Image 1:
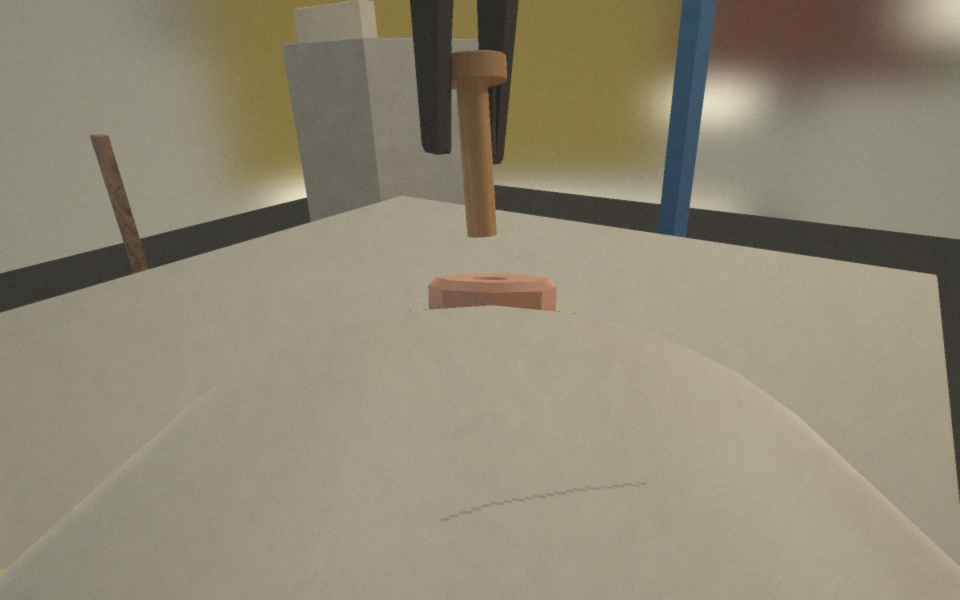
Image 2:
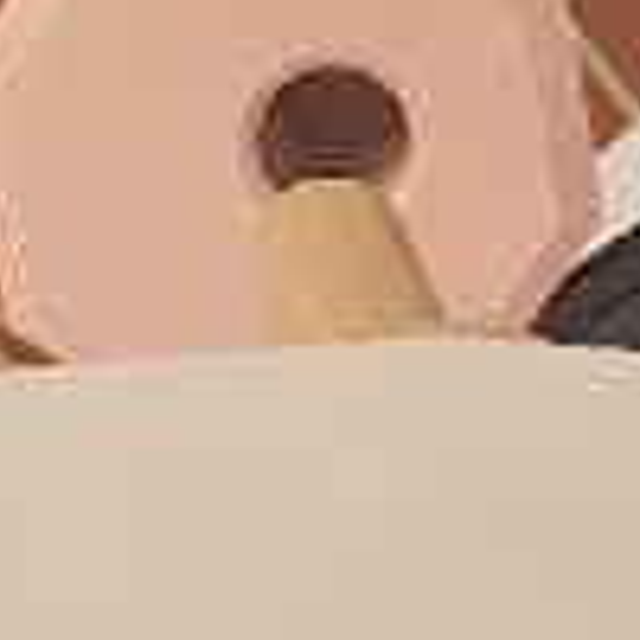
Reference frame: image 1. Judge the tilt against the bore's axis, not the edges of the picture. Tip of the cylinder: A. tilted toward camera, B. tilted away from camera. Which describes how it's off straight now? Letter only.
B
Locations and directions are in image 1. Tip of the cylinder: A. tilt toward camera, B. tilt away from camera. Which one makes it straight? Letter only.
A
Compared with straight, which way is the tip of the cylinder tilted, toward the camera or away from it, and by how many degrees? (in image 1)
Away from the camera, 7°
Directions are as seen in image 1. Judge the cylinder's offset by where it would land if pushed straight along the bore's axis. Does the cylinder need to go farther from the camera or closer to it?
Closer to the camera, by 1.5 mm.
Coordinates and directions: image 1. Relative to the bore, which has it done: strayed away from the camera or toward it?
away
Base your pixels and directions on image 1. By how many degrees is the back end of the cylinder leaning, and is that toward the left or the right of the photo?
5°, toward the left.
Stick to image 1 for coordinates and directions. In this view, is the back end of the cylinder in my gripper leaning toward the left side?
Yes
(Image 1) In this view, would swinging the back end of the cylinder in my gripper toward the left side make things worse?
Yes
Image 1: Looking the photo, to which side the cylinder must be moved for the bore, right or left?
Right
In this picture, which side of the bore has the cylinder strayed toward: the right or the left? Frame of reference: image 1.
It has strayed toward the left.
